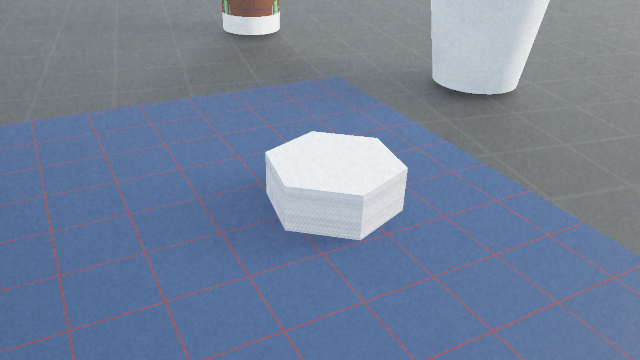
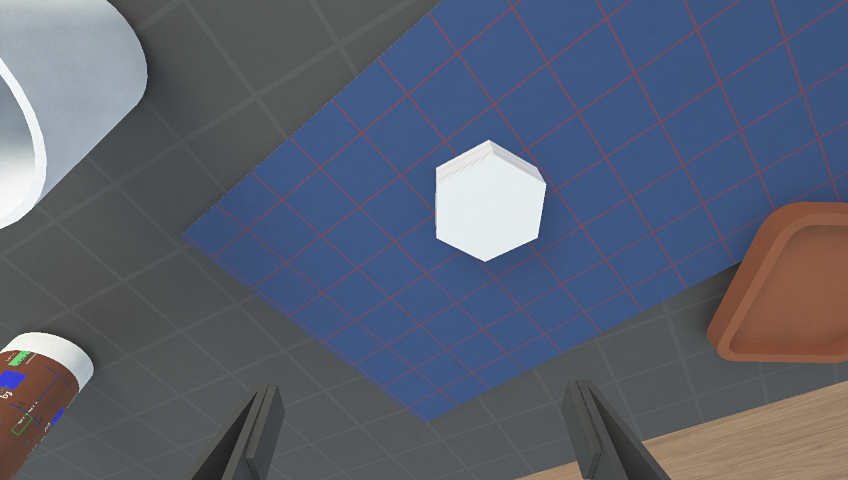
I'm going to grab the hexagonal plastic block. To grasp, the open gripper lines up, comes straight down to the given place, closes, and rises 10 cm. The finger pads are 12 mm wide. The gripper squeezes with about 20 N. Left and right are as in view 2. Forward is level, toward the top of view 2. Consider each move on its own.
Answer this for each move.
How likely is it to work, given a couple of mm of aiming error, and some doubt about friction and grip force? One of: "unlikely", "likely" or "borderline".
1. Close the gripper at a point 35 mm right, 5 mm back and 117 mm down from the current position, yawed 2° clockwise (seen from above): likely
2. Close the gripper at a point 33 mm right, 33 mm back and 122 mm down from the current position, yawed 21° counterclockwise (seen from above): unlikely
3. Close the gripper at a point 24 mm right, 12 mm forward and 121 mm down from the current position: borderline
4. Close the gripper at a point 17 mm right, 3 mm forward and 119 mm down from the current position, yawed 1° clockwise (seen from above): unlikely
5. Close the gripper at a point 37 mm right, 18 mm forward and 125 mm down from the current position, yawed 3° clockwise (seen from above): unlikely
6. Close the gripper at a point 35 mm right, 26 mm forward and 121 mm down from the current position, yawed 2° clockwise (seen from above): unlikely
